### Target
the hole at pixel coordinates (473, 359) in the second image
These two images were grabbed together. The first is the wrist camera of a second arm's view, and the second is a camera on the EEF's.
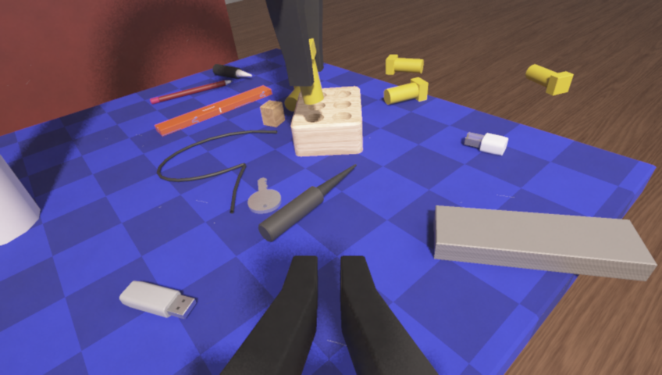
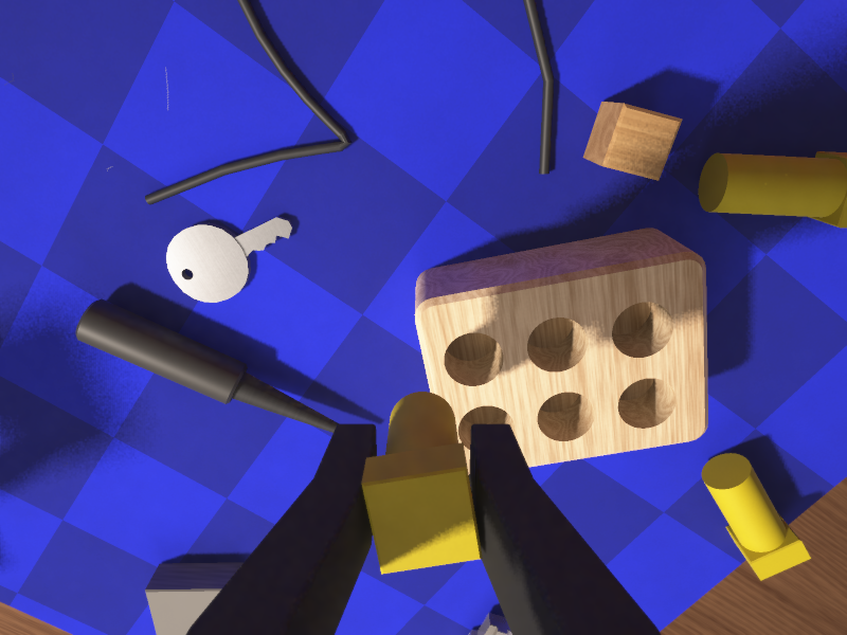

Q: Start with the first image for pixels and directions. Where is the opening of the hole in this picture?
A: x=314, y=117

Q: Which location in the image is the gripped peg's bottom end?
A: x=313, y=100

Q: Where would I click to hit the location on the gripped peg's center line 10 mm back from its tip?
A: x=311, y=89

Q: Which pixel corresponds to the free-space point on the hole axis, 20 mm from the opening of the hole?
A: x=312, y=98

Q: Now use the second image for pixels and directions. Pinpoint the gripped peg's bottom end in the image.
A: x=422, y=422

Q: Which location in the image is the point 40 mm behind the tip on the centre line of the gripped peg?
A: x=423, y=502

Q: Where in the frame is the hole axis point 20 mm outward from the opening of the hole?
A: x=479, y=391

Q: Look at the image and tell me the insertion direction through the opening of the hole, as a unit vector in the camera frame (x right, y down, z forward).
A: [0.00, -0.37, 0.93]

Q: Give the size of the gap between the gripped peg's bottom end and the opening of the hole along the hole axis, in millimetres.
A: 25.3 mm

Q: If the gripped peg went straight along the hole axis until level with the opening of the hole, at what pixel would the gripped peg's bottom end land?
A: x=422, y=379

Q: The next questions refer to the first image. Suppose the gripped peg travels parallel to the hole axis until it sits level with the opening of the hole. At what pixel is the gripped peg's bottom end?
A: x=317, y=126

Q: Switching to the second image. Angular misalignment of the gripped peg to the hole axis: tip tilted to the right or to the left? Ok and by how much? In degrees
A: left, 1°

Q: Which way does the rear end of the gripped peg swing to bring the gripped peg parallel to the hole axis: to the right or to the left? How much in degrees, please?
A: left, 1°

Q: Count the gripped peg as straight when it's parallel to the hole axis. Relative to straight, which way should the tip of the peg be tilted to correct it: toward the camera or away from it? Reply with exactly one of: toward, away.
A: toward

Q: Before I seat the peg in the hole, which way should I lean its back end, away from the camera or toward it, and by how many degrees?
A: Away from the camera, by 8 degrees.

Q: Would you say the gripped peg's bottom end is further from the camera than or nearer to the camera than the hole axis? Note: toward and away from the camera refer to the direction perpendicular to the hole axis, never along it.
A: further

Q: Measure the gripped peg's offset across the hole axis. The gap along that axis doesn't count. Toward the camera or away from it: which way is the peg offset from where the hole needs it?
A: Away
